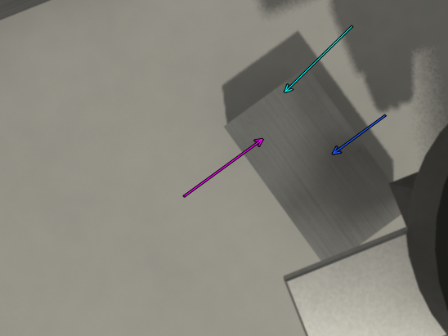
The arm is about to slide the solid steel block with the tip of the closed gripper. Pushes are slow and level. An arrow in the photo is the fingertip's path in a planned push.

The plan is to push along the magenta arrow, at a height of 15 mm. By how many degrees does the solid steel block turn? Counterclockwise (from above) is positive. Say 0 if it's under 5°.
-21
